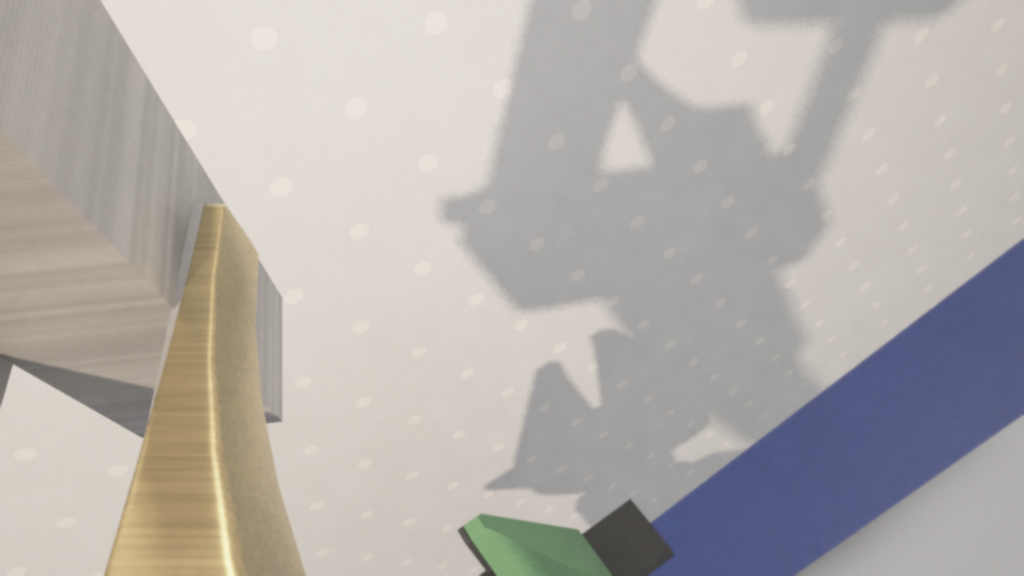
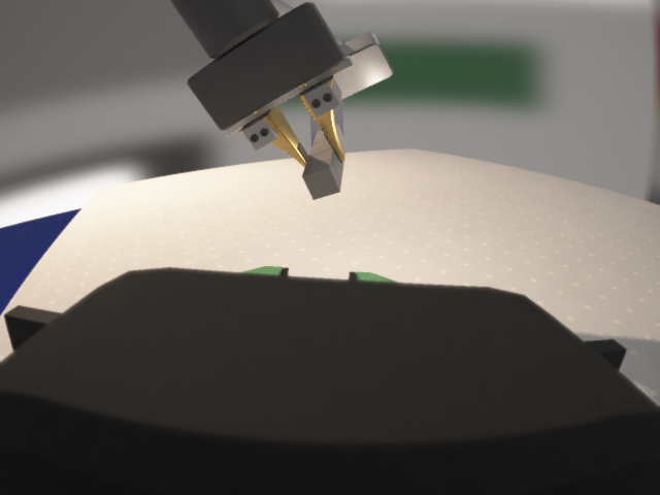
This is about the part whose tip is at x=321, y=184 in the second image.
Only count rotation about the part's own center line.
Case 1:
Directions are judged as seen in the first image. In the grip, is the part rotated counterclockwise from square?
yes
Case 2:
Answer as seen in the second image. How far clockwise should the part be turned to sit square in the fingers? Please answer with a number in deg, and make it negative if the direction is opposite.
-8
